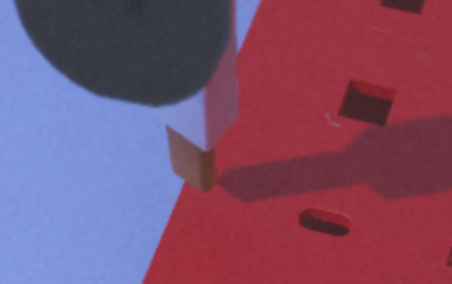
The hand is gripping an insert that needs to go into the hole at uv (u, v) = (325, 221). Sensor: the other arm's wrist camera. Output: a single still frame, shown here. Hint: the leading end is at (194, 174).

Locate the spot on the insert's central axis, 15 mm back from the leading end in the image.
(187, 108)
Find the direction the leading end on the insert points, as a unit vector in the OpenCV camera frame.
[-0.01, 0.27, 0.96]
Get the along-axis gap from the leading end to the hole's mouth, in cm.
0.5 cm
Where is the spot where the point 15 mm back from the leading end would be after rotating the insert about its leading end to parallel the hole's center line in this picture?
(184, 69)
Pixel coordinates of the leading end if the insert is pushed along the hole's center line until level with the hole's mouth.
(196, 201)
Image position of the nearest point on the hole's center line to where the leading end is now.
(326, 193)
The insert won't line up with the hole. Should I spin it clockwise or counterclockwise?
Spin it 19.2° counterclockwise.
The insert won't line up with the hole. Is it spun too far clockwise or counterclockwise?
It's spun 19.2° too far clockwise.
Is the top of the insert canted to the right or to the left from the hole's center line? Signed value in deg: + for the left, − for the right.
-1.0
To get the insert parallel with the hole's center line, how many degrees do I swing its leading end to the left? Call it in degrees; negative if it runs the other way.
-1.0
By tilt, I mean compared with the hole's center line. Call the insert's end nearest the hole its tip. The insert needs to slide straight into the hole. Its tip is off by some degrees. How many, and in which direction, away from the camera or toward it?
14.7 degrees, away from the camera.
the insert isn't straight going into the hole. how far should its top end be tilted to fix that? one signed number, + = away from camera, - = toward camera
+14.7°
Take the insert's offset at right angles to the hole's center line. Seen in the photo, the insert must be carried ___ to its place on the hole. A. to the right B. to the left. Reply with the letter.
A
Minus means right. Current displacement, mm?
12 mm
